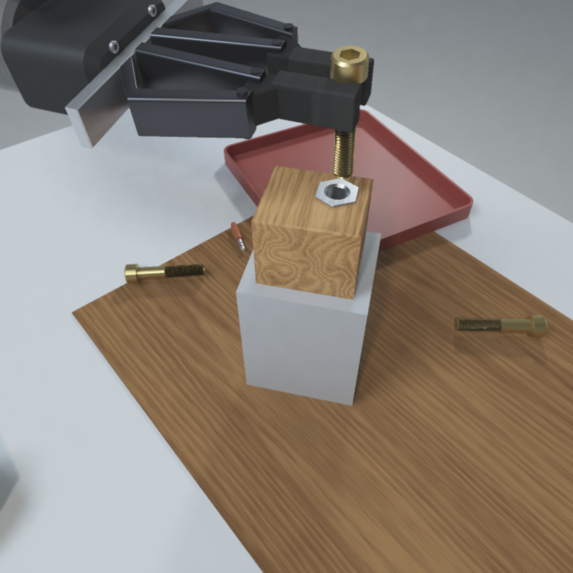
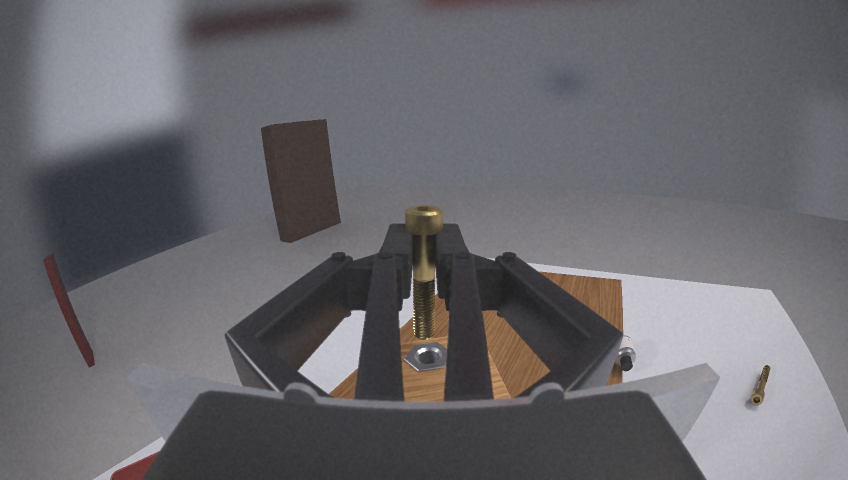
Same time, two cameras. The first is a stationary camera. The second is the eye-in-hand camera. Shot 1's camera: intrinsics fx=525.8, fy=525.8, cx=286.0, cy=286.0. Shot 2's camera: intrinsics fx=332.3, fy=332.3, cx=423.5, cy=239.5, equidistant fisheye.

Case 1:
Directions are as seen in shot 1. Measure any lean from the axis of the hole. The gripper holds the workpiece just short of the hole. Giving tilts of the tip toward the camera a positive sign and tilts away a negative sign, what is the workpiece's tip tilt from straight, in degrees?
-5°
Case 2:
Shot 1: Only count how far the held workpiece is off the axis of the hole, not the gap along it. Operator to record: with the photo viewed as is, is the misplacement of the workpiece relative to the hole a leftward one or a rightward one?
Rightward
